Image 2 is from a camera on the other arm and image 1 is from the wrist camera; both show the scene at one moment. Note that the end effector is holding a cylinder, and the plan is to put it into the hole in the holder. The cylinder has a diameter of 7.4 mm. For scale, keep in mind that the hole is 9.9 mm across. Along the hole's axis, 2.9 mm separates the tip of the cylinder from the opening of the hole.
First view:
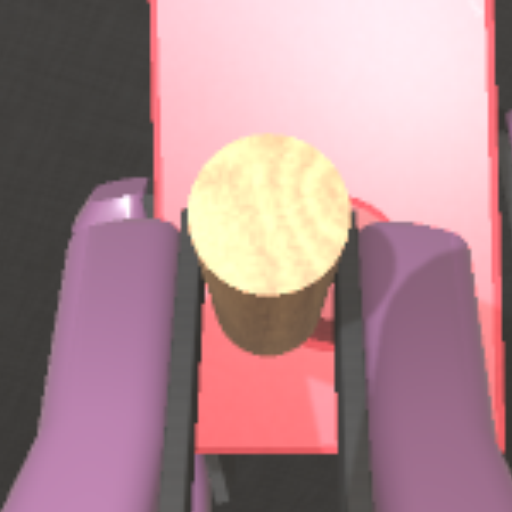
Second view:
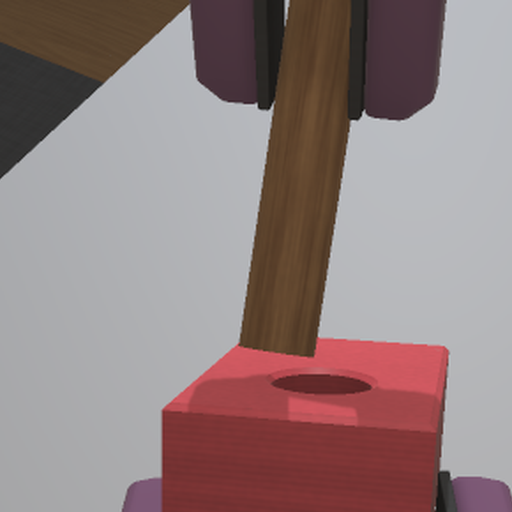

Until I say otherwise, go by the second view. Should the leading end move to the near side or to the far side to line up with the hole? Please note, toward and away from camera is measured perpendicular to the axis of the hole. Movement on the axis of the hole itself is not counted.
far side

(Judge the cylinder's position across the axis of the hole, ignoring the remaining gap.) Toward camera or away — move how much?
1 mm away from the camera.

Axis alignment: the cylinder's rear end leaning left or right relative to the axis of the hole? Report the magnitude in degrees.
right, 7°

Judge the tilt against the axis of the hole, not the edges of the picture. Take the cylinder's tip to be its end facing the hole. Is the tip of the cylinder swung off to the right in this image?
No.

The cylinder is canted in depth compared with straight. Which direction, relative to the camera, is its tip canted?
Toward the camera

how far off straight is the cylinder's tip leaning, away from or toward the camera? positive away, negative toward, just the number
-11°

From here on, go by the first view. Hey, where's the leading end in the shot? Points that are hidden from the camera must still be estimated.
(268, 302)

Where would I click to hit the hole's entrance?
(331, 273)

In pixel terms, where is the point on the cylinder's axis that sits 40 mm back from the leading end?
(268, 231)

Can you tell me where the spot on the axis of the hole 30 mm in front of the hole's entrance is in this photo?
(305, 328)

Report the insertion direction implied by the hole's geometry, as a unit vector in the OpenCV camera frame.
[0.11, -0.01, 0.99]

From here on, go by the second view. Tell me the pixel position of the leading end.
(276, 351)

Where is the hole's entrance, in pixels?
(321, 380)

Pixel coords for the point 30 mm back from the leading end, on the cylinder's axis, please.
(324, 31)

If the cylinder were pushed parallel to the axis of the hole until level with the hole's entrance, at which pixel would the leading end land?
(275, 381)

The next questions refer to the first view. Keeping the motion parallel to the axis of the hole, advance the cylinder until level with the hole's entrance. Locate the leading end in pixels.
(271, 297)

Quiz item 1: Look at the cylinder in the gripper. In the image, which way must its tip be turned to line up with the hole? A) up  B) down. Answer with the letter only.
A

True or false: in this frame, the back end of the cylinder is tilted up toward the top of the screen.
True
